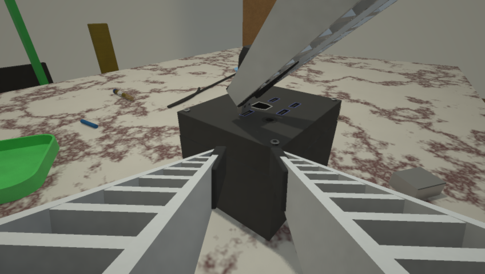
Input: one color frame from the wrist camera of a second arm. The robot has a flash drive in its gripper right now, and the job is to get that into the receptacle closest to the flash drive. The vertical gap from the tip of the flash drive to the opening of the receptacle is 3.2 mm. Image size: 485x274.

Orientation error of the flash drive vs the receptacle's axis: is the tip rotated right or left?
left
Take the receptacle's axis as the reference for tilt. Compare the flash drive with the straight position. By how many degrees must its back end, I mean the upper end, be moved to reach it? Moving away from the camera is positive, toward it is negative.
+6.4°
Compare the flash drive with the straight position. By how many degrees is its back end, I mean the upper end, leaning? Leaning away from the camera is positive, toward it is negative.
-6.4°
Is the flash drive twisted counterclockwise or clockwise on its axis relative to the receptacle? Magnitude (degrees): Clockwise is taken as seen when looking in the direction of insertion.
Can't tell exactly from this view: somewhere between 23.0° clockwise and 7.0° counterclockwise. A closer look or another angle would help.
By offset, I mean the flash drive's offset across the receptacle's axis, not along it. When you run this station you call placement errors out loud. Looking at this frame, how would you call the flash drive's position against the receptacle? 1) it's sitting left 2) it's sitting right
1
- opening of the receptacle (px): (247, 112)
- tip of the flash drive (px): (244, 111)
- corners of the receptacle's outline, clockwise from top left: (239, 114), (249, 110), (254, 111), (244, 116)
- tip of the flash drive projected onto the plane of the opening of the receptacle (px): (244, 114)
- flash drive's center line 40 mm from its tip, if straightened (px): (244, 56)
